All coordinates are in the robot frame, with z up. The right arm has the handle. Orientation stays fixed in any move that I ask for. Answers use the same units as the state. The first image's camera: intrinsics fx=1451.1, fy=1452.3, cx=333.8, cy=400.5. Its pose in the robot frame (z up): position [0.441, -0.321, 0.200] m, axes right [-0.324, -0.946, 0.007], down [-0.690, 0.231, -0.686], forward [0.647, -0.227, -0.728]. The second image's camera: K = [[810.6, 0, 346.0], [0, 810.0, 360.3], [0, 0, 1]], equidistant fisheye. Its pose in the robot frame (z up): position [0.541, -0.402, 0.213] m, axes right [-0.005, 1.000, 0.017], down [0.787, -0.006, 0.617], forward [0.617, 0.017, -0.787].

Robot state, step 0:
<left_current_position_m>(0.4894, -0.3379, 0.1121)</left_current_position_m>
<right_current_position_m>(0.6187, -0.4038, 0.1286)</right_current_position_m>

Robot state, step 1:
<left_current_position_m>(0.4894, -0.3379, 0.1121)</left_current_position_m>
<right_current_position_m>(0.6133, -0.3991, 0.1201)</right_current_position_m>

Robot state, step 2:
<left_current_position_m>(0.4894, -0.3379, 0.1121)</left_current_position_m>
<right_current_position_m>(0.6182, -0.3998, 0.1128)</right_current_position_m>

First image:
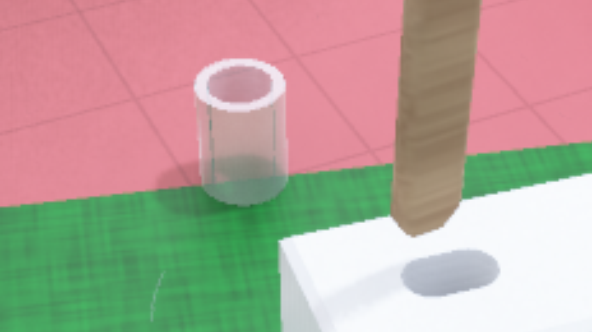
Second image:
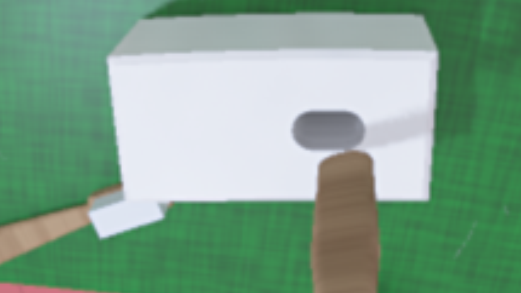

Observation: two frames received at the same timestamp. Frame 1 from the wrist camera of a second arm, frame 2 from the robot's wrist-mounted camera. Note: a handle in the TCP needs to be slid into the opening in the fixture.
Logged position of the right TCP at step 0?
(0.6187, -0.4038, 0.1286)

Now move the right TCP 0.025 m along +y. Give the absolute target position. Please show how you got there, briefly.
Now at (0.6182, -0.3998, 0.1128)
Move by (0.0000, 0.0250, 0.0000)
x: 0.6182 + 0.0000 = 0.6182
y: -0.3998 + 0.0250 = -0.3748
z: 0.1128 + 0.0000 = 0.1128
=> (0.6182, -0.3748, 0.1128)

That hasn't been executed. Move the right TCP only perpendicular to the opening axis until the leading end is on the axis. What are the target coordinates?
(0.6146, -0.4038, 0.1128)
